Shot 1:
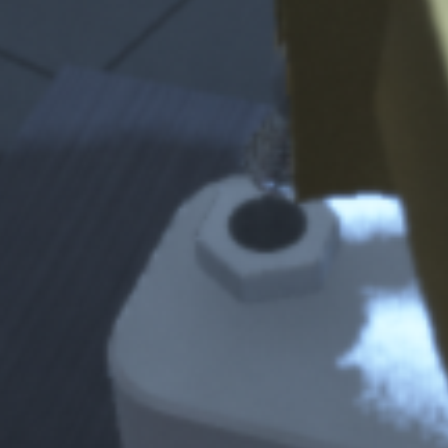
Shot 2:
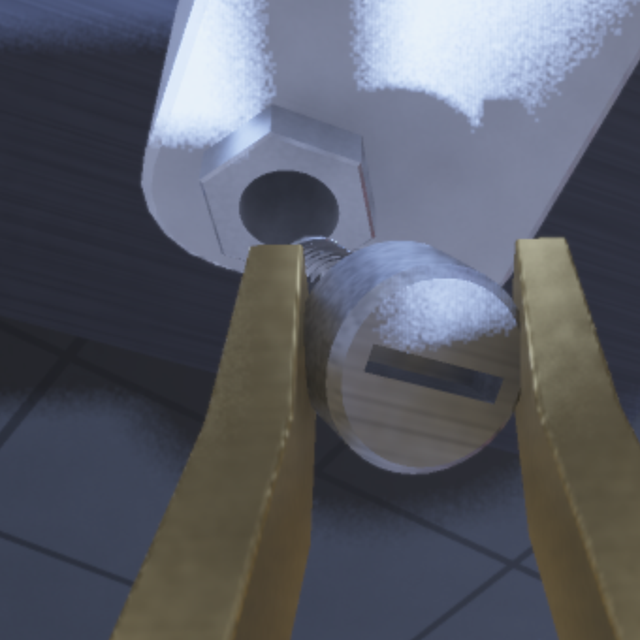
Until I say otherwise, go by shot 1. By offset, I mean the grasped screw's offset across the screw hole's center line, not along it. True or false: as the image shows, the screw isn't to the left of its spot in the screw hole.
True

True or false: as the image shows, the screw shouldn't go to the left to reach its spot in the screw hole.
False

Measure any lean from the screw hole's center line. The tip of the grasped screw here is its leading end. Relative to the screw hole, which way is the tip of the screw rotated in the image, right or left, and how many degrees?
Left, 22 degrees

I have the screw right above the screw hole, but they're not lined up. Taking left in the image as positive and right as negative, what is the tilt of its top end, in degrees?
-22°

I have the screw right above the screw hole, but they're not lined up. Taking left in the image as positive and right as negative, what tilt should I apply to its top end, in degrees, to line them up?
22°

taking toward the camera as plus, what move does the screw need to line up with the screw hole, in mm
-3.0 mm

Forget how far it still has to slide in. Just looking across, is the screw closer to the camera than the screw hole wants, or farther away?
closer

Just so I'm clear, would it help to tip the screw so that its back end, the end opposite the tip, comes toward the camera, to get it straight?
No

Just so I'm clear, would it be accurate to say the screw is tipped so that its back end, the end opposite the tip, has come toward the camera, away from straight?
Yes
